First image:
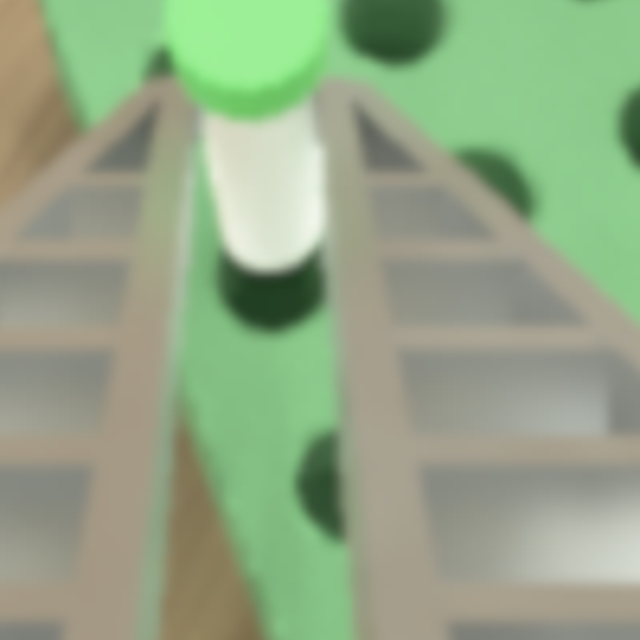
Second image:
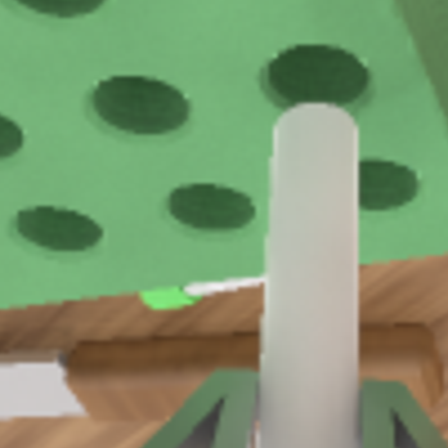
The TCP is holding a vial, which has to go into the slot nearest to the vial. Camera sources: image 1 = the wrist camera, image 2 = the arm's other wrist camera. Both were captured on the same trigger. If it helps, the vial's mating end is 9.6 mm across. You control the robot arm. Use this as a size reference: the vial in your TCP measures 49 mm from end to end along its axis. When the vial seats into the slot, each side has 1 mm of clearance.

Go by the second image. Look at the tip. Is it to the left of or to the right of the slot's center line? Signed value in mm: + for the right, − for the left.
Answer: +0.3
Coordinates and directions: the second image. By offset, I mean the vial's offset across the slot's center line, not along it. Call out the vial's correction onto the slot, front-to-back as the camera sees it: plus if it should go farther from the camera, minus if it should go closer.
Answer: -4.0 mm
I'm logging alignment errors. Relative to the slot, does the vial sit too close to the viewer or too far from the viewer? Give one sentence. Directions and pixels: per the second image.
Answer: It sits too far from the viewer.
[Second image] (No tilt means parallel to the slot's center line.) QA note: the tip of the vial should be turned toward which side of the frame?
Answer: Right
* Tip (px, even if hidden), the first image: (270, 225)
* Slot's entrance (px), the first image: (272, 273)
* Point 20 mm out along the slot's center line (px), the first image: (274, 206)
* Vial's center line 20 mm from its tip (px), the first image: (262, 153)
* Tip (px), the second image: (316, 126)
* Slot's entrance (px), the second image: (317, 83)
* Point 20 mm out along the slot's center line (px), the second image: (304, 236)
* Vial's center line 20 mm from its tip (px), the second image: (311, 283)
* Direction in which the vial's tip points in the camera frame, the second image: [0.00, -0.72, 0.69]
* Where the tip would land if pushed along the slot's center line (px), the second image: (318, 104)
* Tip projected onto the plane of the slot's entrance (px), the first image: (270, 235)
